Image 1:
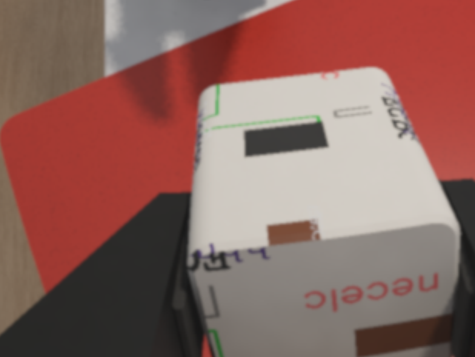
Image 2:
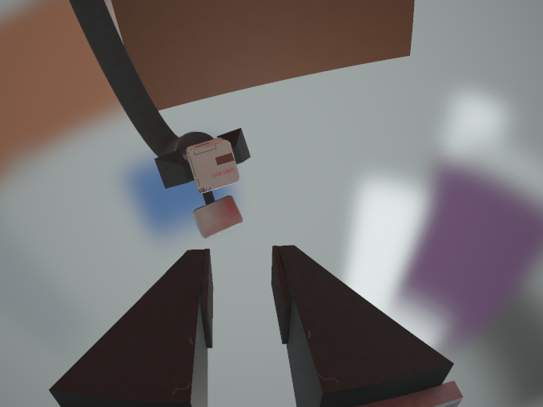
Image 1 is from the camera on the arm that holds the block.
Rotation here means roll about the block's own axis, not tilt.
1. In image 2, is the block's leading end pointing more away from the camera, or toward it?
toward
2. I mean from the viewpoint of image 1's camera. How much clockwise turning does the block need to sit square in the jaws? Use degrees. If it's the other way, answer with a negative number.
3
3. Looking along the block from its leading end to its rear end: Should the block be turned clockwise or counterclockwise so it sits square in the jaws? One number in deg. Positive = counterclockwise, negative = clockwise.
3
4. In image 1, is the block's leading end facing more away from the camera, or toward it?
away
